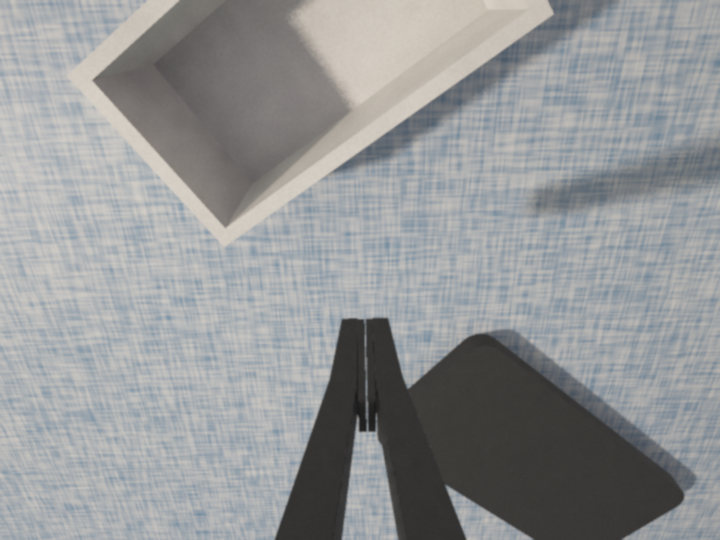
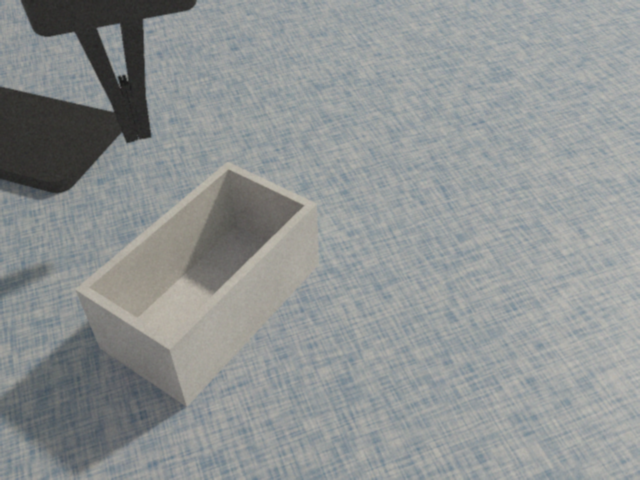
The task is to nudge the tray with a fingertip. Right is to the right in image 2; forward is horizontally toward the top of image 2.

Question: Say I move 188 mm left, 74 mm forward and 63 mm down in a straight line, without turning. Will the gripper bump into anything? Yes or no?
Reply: Yes
